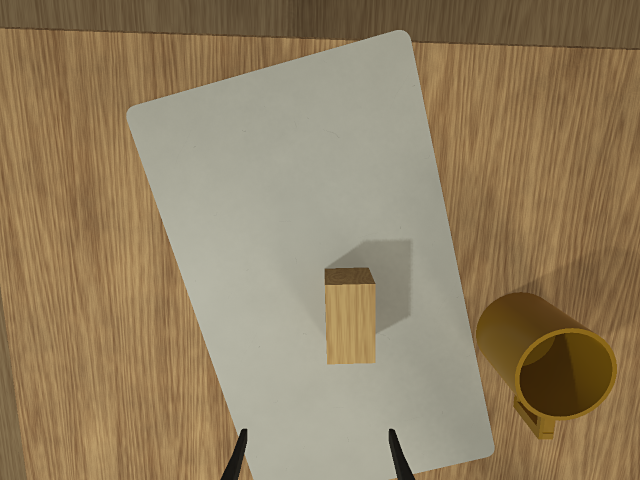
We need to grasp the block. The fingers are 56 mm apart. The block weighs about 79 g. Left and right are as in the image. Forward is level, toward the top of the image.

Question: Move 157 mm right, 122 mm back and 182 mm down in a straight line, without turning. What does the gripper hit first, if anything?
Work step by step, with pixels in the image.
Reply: Path of the gripper's tip: (318, 434) to (495, 418)
Height above the table: 218 mm to 36 mm
After 254 mm, a finger hits the mug at (540, 430).
Answer: The mug
